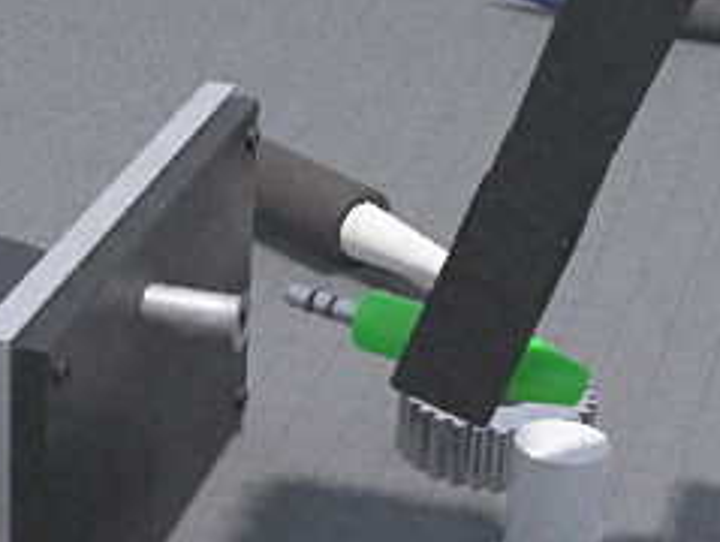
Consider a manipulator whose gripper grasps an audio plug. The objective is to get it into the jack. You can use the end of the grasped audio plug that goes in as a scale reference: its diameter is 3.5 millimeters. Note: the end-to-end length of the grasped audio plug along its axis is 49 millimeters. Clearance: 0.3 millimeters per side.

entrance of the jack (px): [242, 321]
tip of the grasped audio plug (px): [289, 294]
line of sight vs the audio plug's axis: 61°
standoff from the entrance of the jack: 6.7 mm
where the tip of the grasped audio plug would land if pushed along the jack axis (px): [246, 287]
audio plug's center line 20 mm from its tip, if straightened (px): [418, 313]
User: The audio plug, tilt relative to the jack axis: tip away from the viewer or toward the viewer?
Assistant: away
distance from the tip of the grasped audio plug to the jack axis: 5.1 mm
